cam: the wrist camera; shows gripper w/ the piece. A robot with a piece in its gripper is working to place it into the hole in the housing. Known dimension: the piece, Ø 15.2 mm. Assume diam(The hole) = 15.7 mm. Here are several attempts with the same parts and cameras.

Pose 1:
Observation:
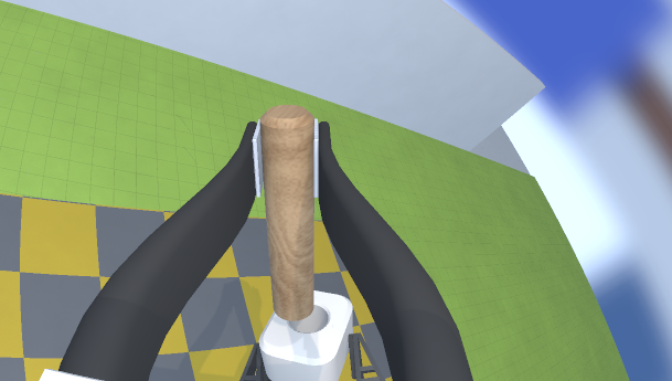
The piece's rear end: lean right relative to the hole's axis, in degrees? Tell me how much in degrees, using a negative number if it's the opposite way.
4
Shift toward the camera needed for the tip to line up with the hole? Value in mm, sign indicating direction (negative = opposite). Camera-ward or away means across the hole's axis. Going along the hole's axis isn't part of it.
-2.5
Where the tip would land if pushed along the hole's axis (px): (295, 322)

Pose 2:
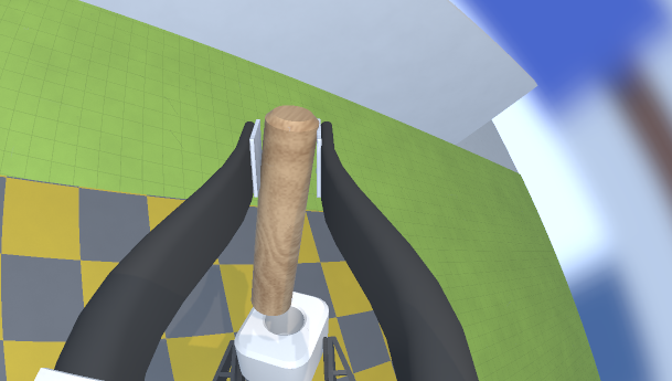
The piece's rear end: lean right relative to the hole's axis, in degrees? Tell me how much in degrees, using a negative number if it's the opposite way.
8
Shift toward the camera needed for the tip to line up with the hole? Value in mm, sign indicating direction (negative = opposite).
-0.1
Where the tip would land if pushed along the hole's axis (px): (272, 319)

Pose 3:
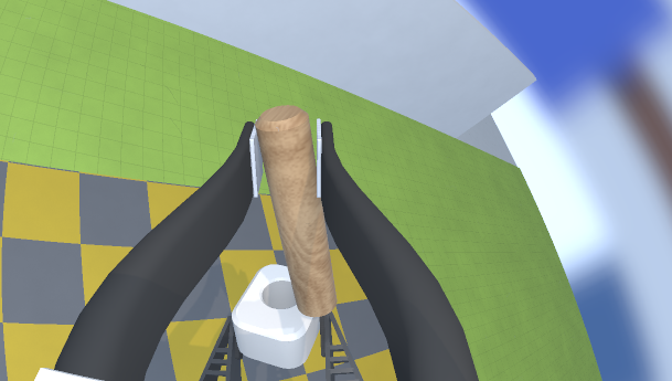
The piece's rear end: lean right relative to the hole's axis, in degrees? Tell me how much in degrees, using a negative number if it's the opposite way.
-8
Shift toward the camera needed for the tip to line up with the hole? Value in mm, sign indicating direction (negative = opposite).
-9.6
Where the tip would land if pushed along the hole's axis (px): (317, 310)

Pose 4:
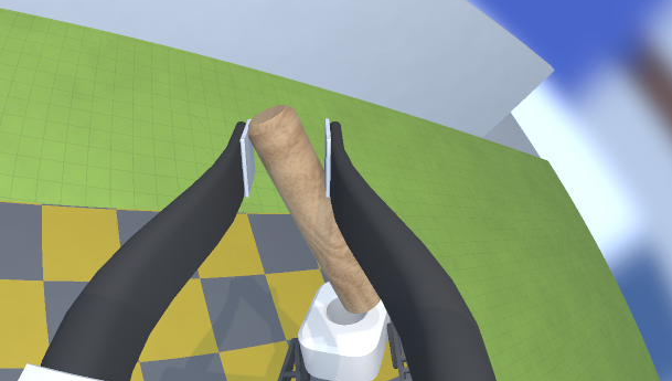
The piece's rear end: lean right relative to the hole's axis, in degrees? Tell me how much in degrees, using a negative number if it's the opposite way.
-17
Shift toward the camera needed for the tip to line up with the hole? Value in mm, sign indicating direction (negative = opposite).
-4.5
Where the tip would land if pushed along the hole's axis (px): (365, 314)
